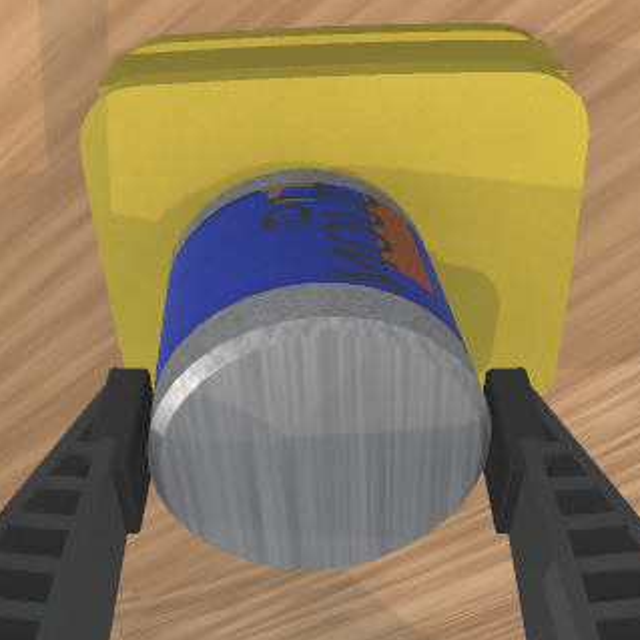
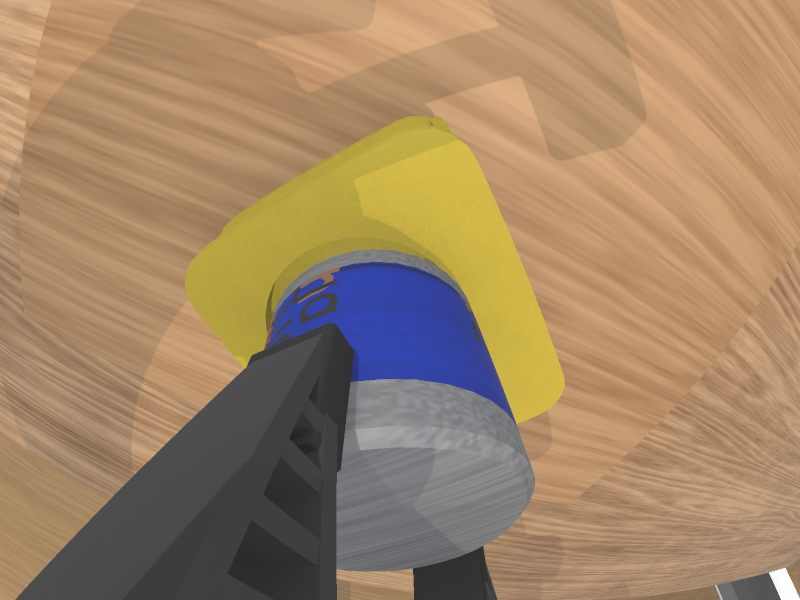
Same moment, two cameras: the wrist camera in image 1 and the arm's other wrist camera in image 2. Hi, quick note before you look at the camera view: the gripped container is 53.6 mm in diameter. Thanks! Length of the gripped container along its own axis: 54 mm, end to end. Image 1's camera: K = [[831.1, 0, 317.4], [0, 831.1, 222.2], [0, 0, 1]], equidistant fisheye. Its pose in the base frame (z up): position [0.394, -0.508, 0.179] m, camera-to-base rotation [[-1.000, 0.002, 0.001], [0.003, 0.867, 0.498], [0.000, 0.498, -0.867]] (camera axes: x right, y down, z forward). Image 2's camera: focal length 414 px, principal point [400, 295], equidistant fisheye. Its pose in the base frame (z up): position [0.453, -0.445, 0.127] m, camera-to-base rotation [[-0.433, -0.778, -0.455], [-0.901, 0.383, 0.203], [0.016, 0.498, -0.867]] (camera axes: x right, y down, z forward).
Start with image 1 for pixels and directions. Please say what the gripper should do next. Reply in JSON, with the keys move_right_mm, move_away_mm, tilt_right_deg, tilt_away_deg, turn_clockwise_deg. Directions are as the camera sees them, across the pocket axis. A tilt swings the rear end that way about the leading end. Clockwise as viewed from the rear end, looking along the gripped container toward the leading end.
{"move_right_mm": 0.1, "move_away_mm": 3.0, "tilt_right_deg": -5, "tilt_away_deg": 3, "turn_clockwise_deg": 0}
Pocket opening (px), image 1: [299, 285]
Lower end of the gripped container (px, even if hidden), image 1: [299, 284]
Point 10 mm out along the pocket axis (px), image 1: [299, 313]
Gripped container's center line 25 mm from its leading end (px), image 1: [308, 357]
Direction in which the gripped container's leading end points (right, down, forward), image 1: [-0.08, -0.46, 0.89]
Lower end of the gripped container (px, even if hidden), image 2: [372, 336]
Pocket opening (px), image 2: [363, 331]
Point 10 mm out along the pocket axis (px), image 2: [361, 353]
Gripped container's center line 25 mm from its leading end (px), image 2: [377, 407]
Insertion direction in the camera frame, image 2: [-0.02, -0.50, 0.87]
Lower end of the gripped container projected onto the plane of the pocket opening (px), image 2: [373, 327]
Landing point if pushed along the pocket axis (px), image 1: [299, 273]
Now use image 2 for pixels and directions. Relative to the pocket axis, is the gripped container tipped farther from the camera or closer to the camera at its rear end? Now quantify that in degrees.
3° farther
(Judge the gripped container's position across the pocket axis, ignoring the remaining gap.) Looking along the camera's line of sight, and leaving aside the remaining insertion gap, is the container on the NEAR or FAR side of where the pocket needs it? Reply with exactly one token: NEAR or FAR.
NEAR
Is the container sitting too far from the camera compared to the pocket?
No
